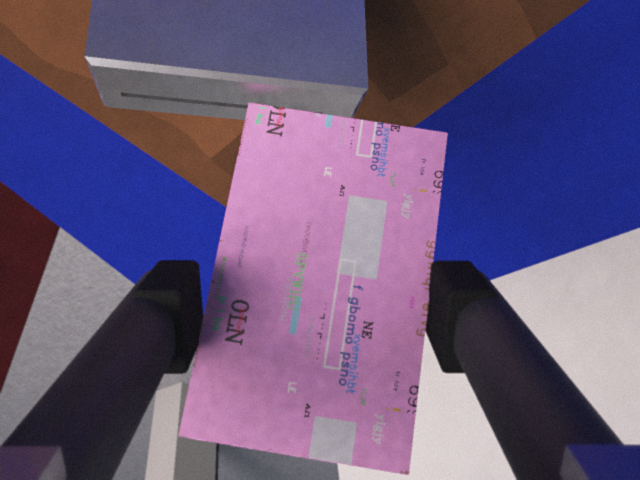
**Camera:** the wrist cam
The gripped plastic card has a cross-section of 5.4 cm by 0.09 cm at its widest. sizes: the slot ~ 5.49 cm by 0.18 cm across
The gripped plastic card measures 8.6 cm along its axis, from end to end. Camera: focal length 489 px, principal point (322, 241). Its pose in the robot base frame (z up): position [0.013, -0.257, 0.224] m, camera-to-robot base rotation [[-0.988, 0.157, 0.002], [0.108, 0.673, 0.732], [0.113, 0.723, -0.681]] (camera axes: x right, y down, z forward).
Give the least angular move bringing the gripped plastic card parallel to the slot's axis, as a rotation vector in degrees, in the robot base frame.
[3, -9, 4]
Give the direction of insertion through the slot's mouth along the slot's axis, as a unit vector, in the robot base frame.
[-0.14, -0.45, -0.88]
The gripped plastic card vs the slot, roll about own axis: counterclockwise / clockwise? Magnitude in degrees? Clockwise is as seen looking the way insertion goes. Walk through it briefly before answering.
Across its tip, its midline runs from (254, 103) to (442, 132)
Matched to the slot, that would run from (253, 94) to (435, 139)
So it's rolled about 11° counterclockwise
Answer: 11° counterclockwise
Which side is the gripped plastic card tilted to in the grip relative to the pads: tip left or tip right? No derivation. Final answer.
right
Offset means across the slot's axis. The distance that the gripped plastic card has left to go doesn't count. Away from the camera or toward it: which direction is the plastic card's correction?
Away from the camera.
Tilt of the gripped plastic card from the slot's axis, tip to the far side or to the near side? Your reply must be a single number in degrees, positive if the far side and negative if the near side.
-4
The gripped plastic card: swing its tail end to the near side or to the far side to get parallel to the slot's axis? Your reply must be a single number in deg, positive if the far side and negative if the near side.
-4
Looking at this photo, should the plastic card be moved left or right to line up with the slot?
It should be moved left.
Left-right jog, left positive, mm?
33.2 mm
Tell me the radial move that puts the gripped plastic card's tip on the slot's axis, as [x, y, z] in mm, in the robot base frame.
[33.3, -0.8, -4.7]
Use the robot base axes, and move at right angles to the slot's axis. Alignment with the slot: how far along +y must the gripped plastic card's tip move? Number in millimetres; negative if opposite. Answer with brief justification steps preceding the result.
Move right ≈ -33.2 mm, along [-0.98, 0.17, 0.07]
Move to the far side ≈ 5.4 mm, along [0.12, 0.88, -0.47]
y: -33.2 × 0.17 + 5.4 × 0.88 = -0.9 mm
Answer: -0.9
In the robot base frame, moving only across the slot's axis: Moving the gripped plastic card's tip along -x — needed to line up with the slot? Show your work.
Move right ≈ -33.2 mm, along [-0.98, 0.17, 0.07]
Move to the far side ≈ 5.4 mm, along [0.12, 0.88, -0.47]
x: -33.2 × -0.98 + 5.4 × 0.12 = 33.2 mm
Answer: no
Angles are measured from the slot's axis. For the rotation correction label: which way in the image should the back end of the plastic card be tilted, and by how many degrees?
Right, 10°
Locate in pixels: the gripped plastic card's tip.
(347, 117)
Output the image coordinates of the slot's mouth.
(226, 104)
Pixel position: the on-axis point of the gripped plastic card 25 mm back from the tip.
(333, 205)
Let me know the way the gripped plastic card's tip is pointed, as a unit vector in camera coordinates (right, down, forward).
[0.16, -0.96, 0.21]
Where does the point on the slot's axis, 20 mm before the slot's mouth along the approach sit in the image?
(223, 171)
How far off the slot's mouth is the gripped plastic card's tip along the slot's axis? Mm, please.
6.2 mm
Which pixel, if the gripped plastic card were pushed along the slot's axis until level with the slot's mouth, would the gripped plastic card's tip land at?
(347, 97)
